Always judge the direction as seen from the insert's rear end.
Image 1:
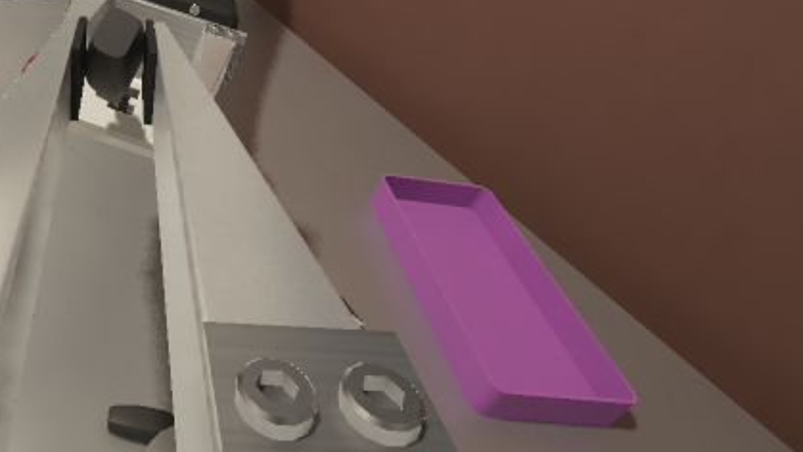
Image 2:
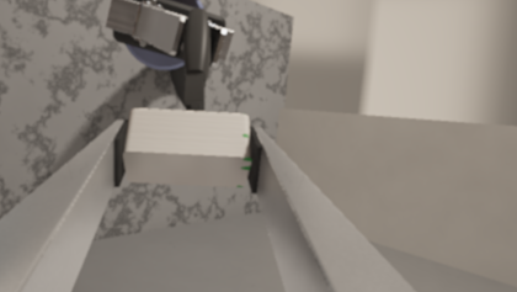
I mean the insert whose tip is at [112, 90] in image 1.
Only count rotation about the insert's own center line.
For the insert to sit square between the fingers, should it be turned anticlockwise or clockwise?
anticlockwise

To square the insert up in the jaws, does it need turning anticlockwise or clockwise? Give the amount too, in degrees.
anticlockwise, 22.9 deg
